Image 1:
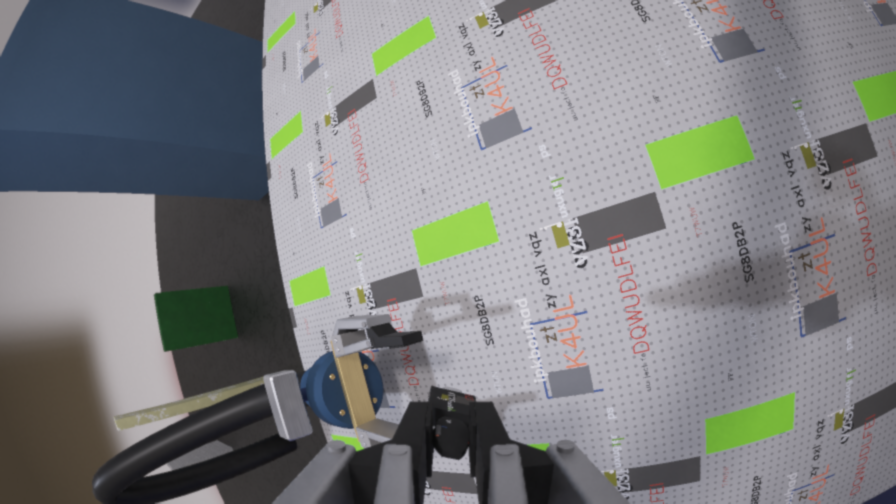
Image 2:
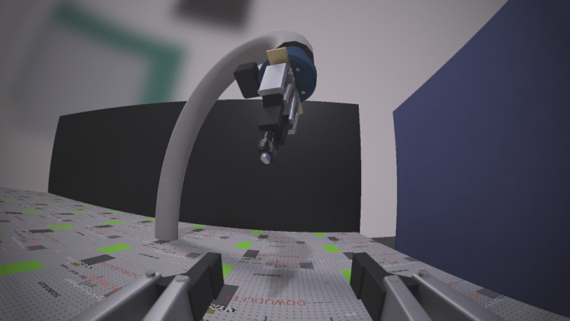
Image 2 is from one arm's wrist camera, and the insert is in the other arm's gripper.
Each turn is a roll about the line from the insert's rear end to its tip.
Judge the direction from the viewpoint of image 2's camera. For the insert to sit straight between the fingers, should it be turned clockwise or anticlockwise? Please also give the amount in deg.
clockwise, 15 deg

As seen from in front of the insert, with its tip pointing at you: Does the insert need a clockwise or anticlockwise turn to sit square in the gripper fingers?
clockwise

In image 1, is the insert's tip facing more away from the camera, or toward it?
away
